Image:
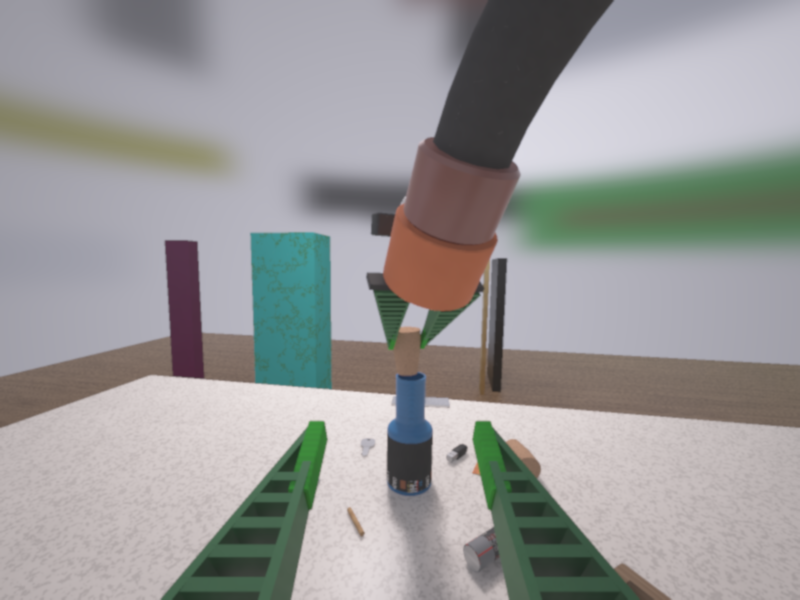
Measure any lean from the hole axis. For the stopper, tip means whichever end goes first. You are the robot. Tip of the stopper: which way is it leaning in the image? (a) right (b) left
a
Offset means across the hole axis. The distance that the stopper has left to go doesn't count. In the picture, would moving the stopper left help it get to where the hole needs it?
No
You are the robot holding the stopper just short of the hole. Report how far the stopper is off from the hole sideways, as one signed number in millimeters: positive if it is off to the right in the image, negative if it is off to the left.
-3.9 mm
